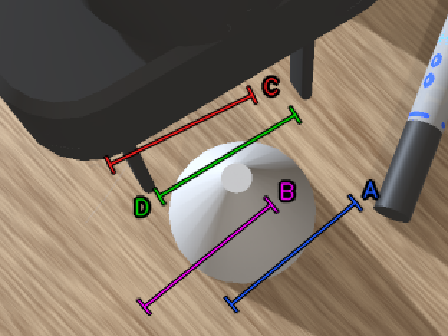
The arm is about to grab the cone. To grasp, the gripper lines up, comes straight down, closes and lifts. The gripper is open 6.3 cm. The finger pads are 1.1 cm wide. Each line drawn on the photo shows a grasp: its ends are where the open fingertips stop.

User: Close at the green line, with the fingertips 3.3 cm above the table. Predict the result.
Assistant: It slips out as the fingers close.
